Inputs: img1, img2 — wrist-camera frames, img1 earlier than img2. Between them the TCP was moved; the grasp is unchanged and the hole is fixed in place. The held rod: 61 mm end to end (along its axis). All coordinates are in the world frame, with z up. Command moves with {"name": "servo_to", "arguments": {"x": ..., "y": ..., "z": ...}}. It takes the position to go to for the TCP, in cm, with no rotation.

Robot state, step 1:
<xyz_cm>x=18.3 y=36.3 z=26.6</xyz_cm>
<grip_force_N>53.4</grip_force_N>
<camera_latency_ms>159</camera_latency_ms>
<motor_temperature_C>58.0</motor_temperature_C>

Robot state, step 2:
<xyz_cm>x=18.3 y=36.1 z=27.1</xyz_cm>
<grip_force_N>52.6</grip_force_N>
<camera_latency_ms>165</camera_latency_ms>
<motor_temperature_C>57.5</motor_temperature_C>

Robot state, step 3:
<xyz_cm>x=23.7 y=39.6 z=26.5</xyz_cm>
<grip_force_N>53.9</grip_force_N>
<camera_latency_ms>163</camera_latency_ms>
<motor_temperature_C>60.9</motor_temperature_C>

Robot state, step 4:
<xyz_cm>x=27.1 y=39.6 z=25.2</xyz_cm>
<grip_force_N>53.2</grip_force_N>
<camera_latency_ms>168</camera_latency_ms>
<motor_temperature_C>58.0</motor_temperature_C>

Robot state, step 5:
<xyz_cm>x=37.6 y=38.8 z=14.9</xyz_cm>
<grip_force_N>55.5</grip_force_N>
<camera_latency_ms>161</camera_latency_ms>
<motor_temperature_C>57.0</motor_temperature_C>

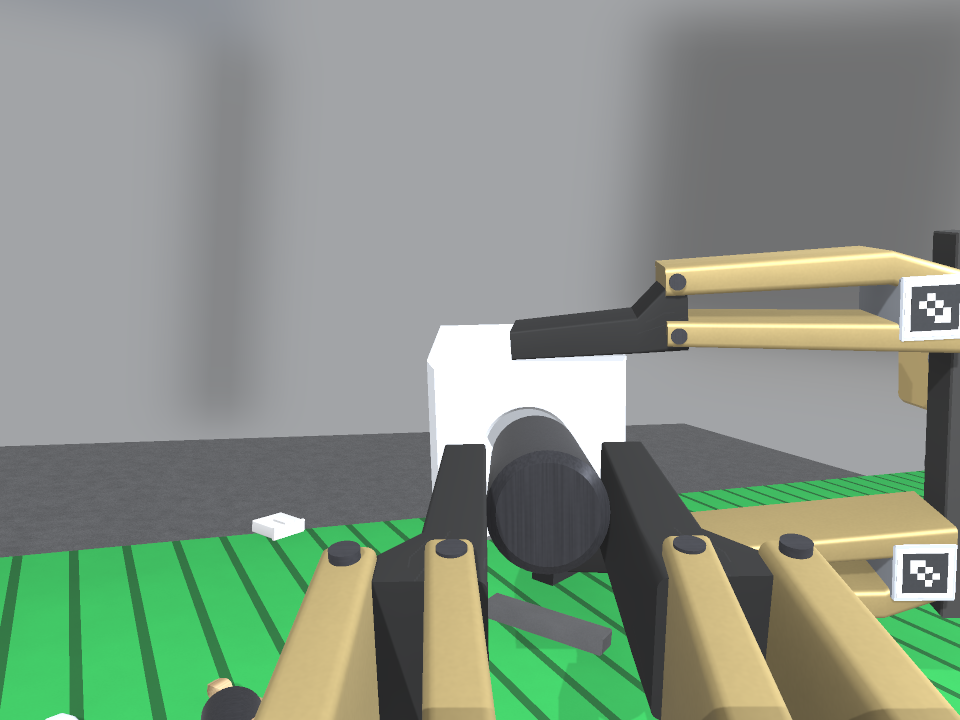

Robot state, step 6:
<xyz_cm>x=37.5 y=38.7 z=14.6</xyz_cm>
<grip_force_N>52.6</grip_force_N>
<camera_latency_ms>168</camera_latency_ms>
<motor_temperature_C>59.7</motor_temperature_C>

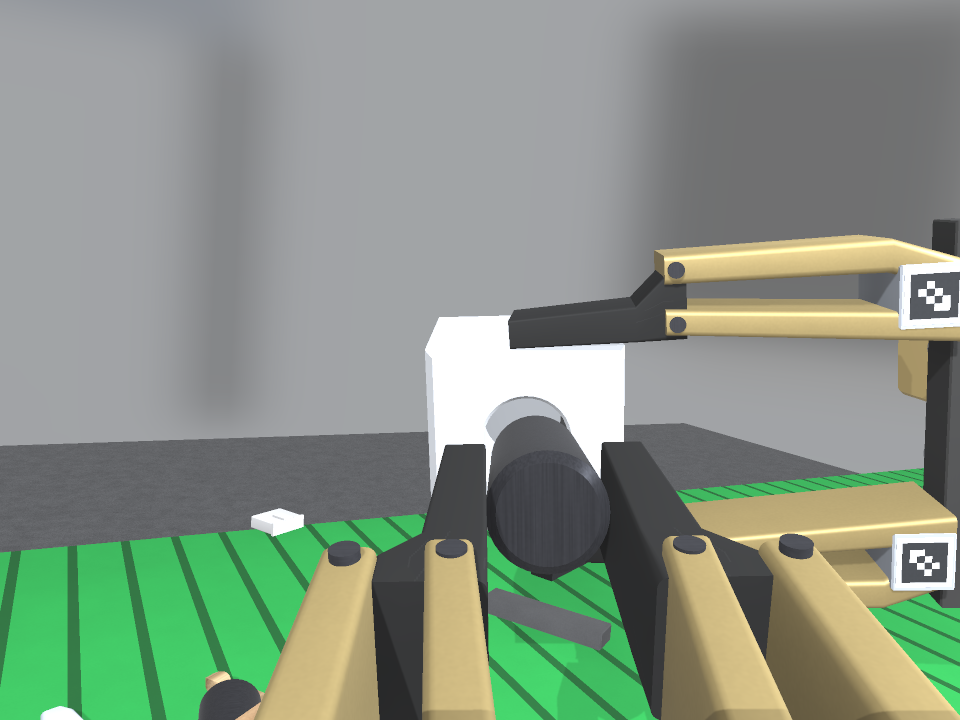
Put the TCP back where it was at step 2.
{"name": "servo_to", "arguments": {"x": 18.3, "y": 36.1, "z": 27.1}}
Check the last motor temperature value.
59.7 C
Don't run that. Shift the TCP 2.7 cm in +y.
{"name": "servo_to", "arguments": {"x": 37.5, "y": 41.4, "z": 14.6}}
